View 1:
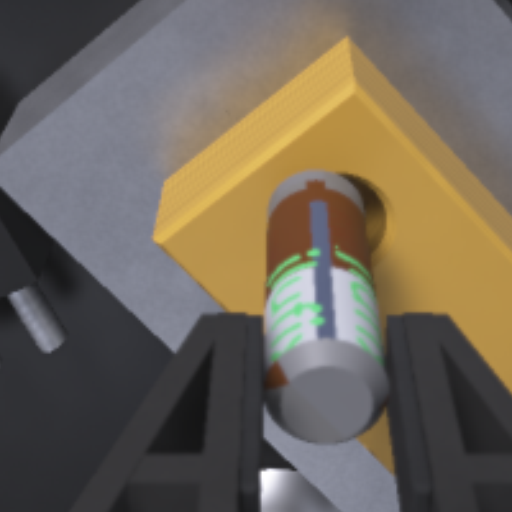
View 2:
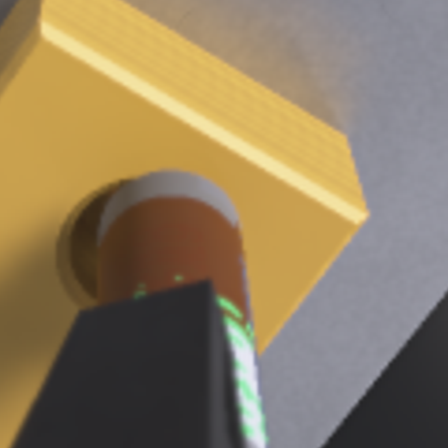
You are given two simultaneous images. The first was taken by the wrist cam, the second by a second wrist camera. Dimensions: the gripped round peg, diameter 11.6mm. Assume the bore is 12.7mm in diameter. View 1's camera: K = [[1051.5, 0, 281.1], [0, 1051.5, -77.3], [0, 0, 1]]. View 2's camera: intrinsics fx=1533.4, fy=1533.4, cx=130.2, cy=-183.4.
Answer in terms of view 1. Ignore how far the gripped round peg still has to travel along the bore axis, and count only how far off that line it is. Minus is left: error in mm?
-2.3 mm

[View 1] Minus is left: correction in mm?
2.3 mm

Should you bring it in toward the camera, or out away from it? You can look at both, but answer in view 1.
Out away from it

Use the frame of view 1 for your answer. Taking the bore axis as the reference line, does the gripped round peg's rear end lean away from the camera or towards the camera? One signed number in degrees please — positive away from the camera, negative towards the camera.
0
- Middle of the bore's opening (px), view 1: (335, 226)
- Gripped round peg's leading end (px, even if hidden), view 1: (315, 206)
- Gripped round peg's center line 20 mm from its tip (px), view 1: (321, 309)
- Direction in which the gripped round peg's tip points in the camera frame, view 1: [0.00, -0.27, 0.96]
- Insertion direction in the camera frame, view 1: [0.00, -0.27, 0.96]
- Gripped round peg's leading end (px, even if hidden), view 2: (169, 222)
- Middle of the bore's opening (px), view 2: (143, 256)
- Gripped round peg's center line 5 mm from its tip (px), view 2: (171, 256)
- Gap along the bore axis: 0.1 mm
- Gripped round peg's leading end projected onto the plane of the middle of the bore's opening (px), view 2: (169, 222)
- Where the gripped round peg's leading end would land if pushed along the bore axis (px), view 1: (315, 205)
